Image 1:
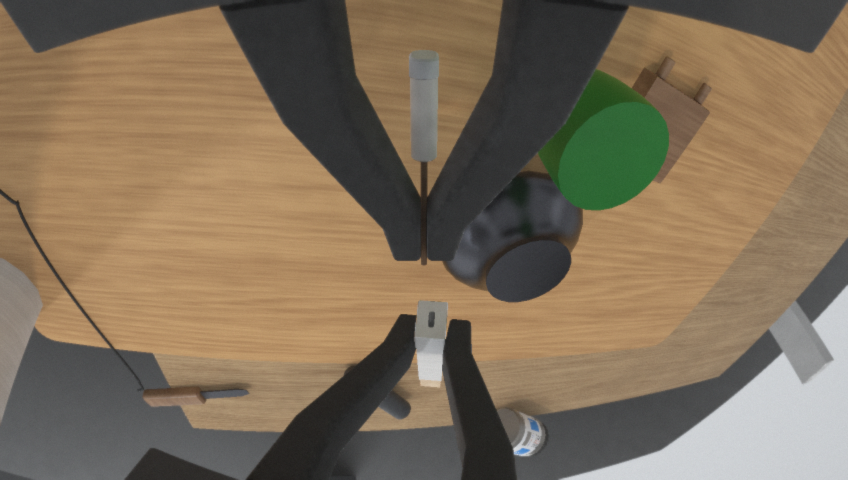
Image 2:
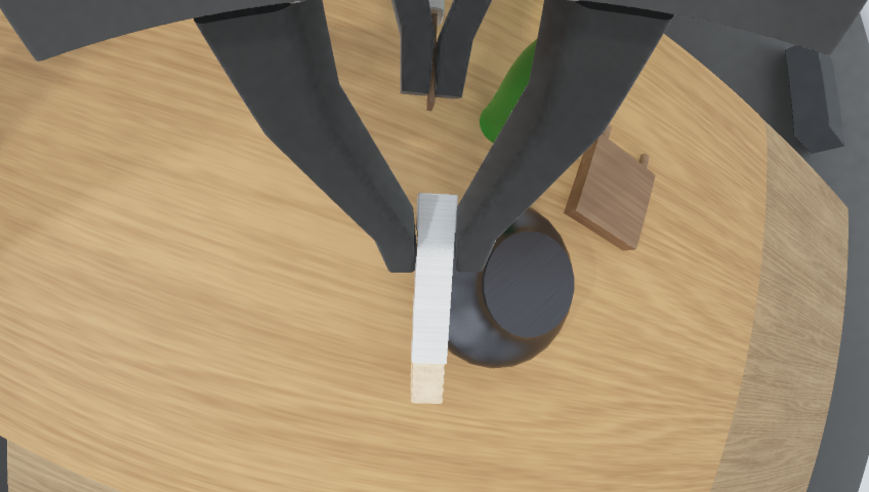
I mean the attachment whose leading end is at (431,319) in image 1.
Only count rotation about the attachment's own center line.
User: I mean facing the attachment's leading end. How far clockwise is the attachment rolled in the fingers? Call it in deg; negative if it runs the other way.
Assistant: -3
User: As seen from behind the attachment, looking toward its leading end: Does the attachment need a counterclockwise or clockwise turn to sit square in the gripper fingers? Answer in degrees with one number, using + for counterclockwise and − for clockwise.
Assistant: 3
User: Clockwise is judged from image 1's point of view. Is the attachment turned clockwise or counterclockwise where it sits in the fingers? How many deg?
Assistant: 3° counterclockwise
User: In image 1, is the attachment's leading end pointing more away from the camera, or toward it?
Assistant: Toward
